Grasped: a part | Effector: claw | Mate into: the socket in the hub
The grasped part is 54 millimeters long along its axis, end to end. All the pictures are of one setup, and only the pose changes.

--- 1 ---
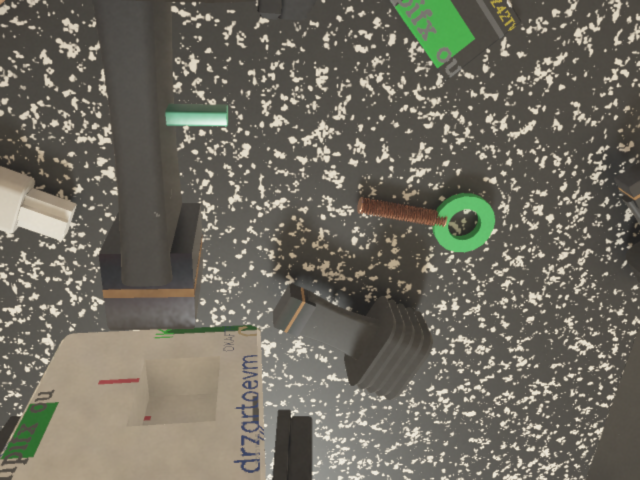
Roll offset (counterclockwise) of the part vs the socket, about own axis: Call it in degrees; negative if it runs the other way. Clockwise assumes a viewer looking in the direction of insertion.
0
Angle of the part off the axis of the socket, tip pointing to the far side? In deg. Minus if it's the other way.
4
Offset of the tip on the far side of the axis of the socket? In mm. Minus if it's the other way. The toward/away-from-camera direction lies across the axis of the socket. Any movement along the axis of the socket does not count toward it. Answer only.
-7
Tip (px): (160, 299)

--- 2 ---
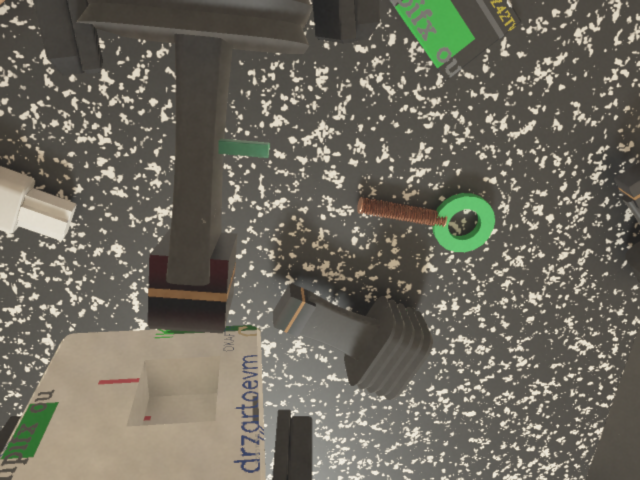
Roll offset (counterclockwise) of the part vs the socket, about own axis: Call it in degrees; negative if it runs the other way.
-3
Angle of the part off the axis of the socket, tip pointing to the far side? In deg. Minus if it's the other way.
-6
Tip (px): (193, 312)

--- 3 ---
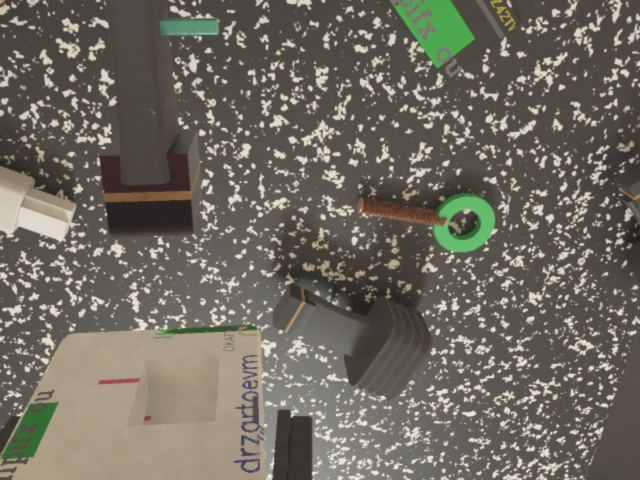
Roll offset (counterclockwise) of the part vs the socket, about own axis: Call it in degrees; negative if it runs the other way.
0
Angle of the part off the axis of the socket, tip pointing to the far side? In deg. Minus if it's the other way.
0
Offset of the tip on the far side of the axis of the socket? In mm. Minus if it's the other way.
-1
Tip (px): (160, 217)

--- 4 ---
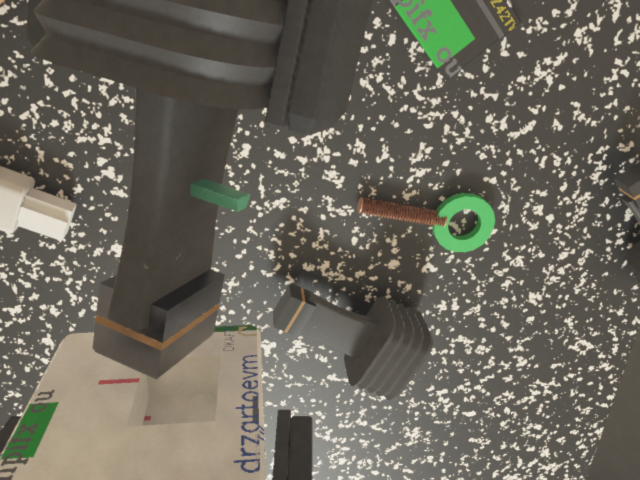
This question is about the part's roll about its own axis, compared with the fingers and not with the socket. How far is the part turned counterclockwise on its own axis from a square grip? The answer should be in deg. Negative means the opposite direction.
-1
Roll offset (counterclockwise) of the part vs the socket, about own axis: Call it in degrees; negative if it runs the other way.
-27
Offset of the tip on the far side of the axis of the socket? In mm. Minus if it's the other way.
-3
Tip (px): (156, 344)

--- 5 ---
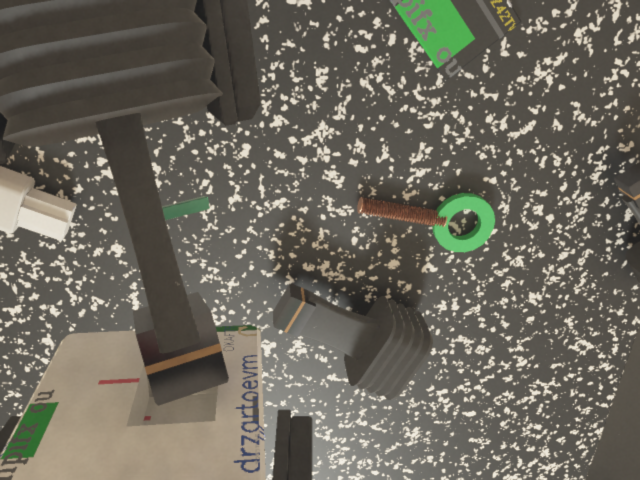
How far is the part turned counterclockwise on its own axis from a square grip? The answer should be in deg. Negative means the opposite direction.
0
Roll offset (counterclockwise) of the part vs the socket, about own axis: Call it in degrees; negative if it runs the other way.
14
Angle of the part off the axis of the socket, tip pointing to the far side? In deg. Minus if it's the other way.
-14
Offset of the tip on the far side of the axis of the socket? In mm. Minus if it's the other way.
-3
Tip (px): (187, 377)

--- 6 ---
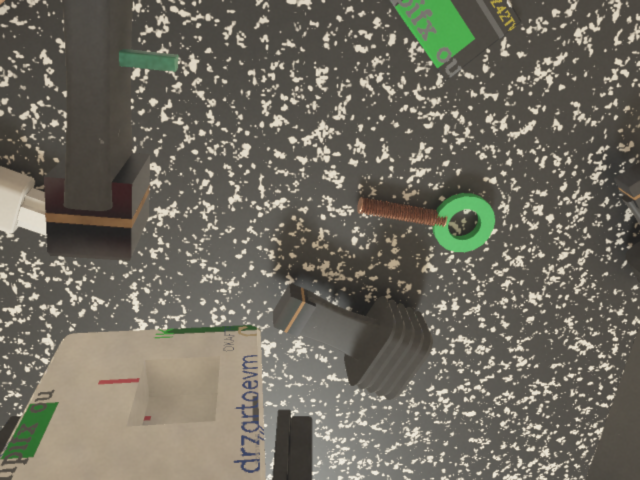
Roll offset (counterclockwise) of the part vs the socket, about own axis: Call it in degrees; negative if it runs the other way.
0
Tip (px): (102, 237)

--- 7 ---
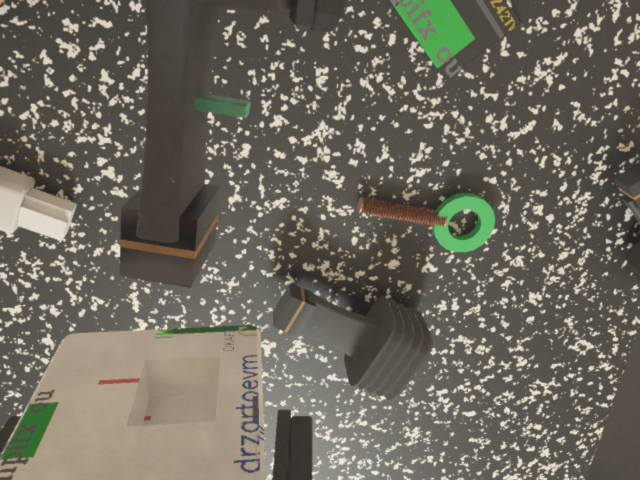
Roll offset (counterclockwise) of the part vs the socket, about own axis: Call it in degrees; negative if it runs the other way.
-9
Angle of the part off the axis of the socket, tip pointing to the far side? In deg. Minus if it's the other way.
3
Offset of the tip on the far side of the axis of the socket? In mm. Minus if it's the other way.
5
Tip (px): (170, 261)

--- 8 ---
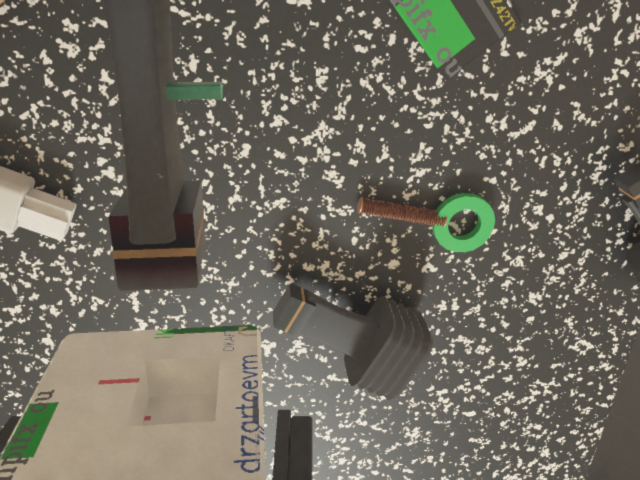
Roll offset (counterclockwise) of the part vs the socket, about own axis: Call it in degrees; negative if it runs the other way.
0
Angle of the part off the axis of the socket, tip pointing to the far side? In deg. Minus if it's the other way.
0
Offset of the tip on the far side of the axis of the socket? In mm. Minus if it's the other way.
0
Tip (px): (165, 267)
